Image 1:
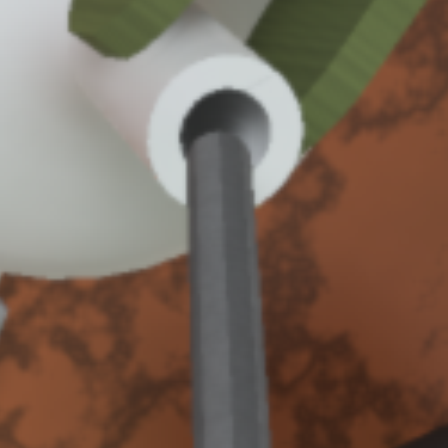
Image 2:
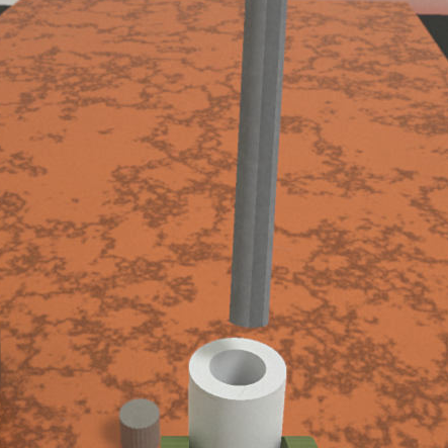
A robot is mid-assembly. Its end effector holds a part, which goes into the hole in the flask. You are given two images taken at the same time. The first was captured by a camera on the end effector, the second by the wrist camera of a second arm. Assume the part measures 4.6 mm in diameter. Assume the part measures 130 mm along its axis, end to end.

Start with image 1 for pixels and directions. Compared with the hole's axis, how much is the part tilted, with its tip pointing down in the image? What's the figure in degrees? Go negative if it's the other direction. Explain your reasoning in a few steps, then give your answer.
Tip at x=218, y=161
30 mm back along its center line: x=229, y=387
If it were straight, that would be at x=336, y=287
The difference has a component of 100.3 px down in the image
At about 16.02 px/mm, that's 100.3 / 16.02 = 6.3 mm
Its tail end leans asin(6.3 / 30) = 12° that way, so its tip points up in the image
=> -12

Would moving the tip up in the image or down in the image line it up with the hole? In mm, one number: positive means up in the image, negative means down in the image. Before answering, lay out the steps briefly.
Tip at x=218, y=161, hole at x=225, y=135
Gap along the axis ≈ 5.5 mm
Pushed straight in, it lands at x=200, y=142
Its miss has a component of 5.6 px down in the image
Scale that way ≈ 13.9 px/mm
Offset = 5.6 / 13.9 = 0.4 mm
=> 0.4

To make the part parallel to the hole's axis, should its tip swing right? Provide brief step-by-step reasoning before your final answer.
Tip at x=218, y=161
30 mm back along its center line: x=229, y=387
If it were straight, that would be at x=336, y=287
The difference has a component of 99.6 px left
At about 16.18 px/mm, that's 99.6 / 16.18 = 6.2 mm
Its tail end leans asin(6.2 / 30) = 12° that way, so its tip points right
=> No
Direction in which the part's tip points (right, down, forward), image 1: [0.00, -0.63, 0.78]
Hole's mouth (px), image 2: x=237, y=367
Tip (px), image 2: x=248, y=321
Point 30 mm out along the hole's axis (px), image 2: x=247, y=124
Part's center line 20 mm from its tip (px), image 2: x=258, y=148
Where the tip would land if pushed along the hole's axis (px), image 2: x=246, y=359

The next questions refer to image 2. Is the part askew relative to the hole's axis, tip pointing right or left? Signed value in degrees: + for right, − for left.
0

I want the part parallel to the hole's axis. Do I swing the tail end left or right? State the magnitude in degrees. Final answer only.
0°

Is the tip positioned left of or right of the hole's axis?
Right

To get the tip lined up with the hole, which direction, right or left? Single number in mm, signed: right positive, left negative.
-1.1
